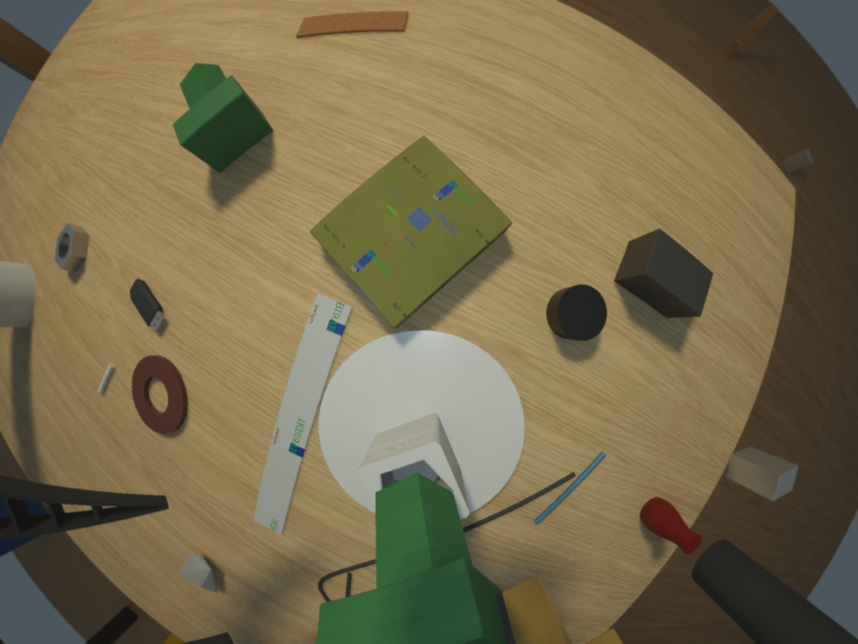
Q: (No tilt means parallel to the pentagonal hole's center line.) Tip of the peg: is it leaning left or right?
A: Left.

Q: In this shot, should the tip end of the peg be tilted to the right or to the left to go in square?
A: It should be tilted to the right.

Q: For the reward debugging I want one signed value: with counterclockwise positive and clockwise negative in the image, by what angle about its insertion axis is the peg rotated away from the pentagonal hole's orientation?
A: 9°

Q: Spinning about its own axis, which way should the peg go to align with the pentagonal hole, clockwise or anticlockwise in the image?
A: It should go clockwise.

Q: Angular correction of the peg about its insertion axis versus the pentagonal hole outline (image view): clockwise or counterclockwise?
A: clockwise

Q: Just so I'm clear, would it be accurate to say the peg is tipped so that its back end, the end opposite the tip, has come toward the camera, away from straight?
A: No

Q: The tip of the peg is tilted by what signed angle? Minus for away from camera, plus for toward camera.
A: +16°

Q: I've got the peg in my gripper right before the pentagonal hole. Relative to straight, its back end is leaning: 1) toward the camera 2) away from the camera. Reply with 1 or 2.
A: 2
